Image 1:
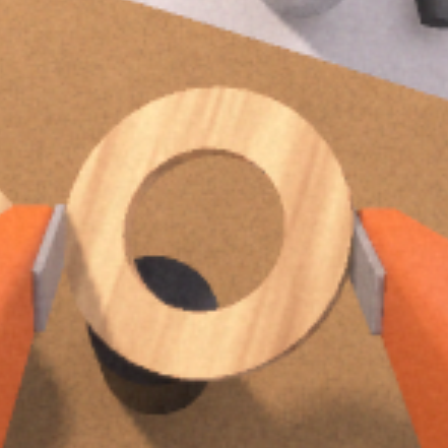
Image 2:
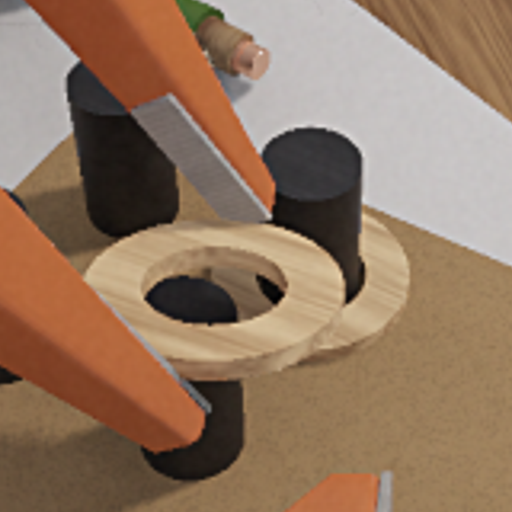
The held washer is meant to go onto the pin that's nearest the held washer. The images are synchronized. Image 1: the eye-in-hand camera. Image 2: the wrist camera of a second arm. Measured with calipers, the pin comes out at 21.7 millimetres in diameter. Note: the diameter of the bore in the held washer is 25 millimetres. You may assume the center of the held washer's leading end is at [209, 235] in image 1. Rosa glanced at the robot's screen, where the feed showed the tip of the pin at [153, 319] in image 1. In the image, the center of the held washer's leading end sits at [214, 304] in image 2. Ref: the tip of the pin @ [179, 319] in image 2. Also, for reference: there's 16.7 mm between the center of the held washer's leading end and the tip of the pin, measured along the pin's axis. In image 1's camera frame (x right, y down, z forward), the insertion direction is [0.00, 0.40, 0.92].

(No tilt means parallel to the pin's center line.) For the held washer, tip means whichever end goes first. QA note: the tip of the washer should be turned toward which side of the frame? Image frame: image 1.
Left

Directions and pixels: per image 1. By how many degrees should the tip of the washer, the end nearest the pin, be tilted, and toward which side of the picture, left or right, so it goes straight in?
16° to the left

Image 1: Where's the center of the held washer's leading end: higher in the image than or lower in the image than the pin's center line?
Higher

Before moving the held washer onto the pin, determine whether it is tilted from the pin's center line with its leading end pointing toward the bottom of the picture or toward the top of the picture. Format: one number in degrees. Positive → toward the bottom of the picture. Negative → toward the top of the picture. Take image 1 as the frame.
-2

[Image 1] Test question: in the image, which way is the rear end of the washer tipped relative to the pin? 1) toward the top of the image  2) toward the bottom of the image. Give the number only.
2
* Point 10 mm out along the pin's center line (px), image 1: [152, 306]
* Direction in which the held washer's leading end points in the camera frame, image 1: [0.28, 0.35, 0.89]
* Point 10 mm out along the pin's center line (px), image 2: [175, 284]
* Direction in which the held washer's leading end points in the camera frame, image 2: [-0.06, 0.83, 0.56]
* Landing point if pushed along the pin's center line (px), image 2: [219, 363]
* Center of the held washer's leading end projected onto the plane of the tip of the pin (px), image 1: [207, 262]

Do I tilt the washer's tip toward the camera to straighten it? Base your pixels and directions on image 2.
No.

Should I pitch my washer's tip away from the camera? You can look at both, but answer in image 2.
Yes.
